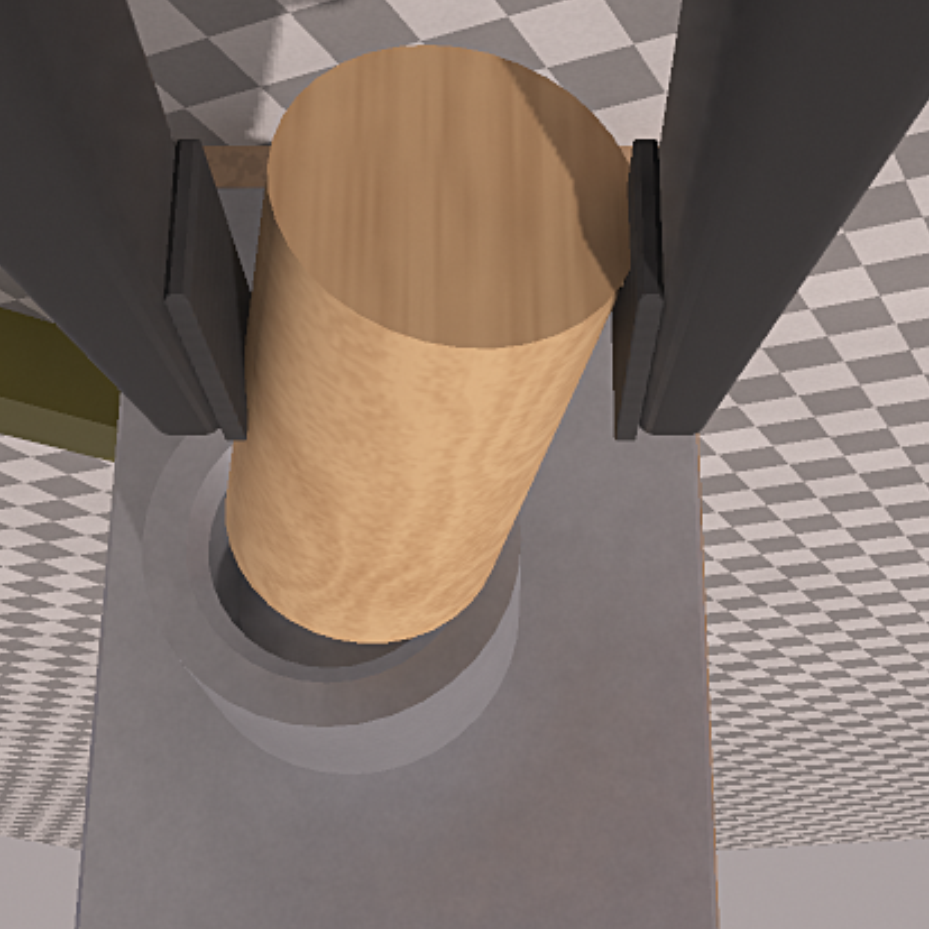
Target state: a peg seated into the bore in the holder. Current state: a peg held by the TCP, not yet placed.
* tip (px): [365, 515]
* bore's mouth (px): [331, 539]
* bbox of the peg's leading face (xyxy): [225, 397, 499, 642]
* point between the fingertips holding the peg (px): [432, 372]
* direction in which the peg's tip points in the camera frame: [-0.21, 0.47, 0.86]
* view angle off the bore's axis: 19°
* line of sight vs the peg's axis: 28°
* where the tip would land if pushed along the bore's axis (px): [378, 566]
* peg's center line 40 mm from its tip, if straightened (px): [317, 331]
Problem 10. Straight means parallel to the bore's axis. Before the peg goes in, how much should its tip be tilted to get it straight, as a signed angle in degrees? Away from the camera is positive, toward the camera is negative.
+5°
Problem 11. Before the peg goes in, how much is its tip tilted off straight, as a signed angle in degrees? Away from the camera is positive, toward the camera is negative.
-5°
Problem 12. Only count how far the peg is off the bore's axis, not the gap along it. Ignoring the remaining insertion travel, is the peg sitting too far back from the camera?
No.
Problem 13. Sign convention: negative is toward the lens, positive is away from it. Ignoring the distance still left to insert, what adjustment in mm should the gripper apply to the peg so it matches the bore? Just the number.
4
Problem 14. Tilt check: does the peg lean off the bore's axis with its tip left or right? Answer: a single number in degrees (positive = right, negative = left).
-14
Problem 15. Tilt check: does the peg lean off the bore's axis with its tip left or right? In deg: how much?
left, 14°
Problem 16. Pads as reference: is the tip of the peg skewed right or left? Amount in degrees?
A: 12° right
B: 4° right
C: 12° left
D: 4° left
C
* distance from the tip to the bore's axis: 6 mm
